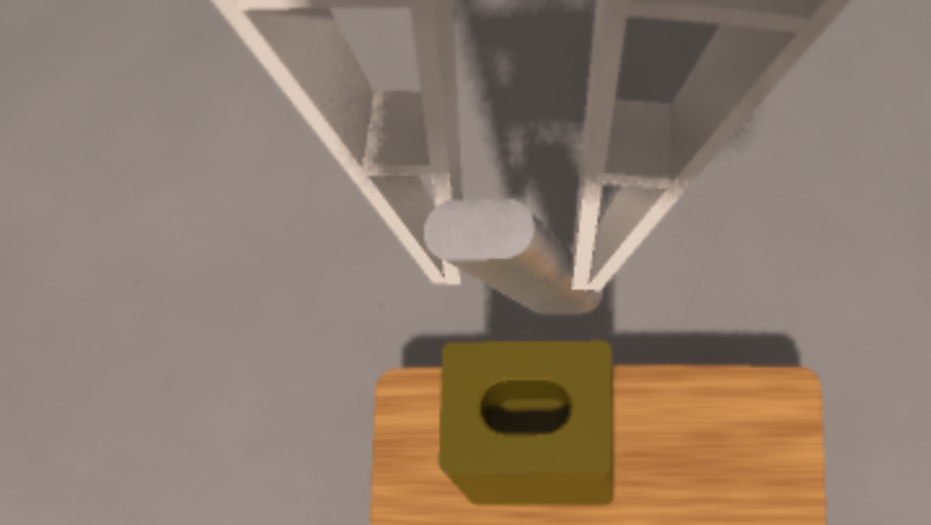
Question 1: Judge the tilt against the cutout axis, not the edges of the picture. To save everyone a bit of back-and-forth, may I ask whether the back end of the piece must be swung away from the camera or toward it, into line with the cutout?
Away

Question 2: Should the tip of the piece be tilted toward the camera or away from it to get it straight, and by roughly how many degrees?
Toward the camera, 10°

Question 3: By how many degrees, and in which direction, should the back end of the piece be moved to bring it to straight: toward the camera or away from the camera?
10°, away from the camera

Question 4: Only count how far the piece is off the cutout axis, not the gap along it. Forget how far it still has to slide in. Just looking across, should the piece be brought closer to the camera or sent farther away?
closer

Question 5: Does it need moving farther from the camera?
No.

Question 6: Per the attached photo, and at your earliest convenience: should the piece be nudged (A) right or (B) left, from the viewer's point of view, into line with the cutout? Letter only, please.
B

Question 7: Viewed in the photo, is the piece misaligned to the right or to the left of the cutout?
Right

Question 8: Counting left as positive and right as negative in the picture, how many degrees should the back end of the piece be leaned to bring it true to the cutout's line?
-10°
